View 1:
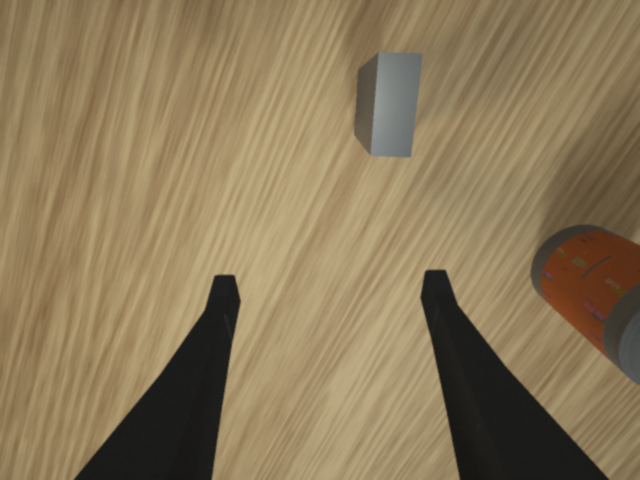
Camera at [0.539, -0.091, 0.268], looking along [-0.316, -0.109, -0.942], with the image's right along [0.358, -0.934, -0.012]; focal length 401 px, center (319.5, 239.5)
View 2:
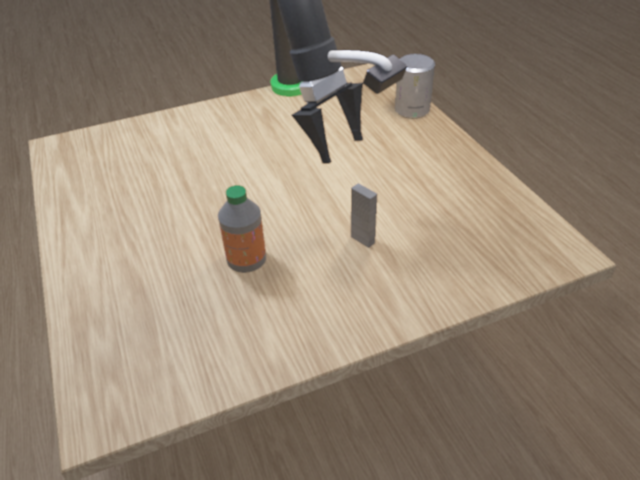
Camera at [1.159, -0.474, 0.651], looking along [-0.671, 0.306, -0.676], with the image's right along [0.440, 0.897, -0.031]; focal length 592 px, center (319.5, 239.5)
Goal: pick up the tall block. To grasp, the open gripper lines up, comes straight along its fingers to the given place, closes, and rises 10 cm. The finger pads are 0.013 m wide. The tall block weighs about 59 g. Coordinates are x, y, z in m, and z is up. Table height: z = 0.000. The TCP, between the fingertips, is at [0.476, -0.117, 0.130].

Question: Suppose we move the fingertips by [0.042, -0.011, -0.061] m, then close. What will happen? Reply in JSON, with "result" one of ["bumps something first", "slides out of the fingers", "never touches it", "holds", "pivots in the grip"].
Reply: {"result": "never touches it"}
